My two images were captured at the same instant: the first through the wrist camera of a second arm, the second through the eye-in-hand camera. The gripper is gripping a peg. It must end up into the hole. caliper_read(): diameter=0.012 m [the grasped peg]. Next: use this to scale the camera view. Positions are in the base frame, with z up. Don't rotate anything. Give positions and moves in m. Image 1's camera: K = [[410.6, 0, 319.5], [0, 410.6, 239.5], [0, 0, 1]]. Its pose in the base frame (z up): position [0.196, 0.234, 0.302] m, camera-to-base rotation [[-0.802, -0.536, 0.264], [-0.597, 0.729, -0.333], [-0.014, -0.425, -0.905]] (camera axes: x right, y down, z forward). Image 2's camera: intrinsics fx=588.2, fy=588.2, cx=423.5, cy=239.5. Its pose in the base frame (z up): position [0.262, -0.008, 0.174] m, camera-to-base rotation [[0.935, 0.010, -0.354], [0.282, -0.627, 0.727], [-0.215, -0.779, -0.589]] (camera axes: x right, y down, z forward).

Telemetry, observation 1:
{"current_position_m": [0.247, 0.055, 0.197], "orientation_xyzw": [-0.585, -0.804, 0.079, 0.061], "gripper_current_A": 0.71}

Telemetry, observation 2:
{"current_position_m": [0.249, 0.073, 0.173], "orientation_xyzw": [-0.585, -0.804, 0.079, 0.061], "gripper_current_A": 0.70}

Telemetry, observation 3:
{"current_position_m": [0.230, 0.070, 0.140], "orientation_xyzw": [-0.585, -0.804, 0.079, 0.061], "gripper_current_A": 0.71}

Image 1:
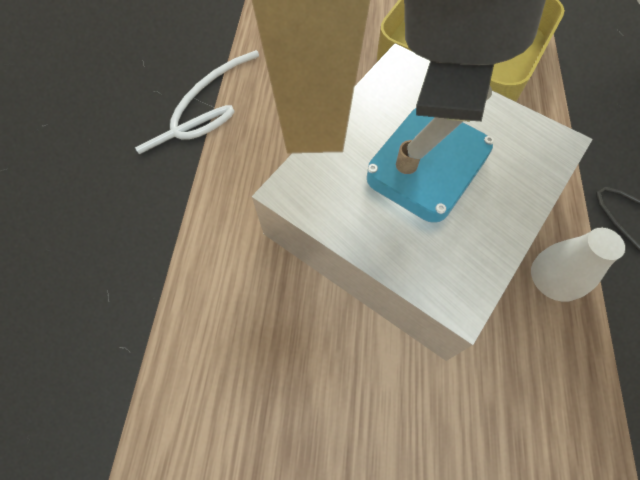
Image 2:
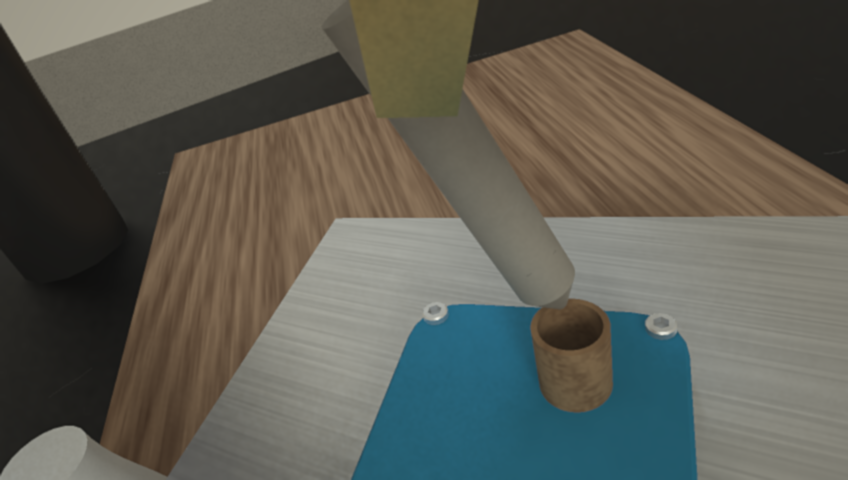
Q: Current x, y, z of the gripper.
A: [0.230, 0.070, 0.140]

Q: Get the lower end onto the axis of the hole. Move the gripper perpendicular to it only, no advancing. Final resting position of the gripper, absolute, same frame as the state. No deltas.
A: [0.232, 0.065, 0.140]
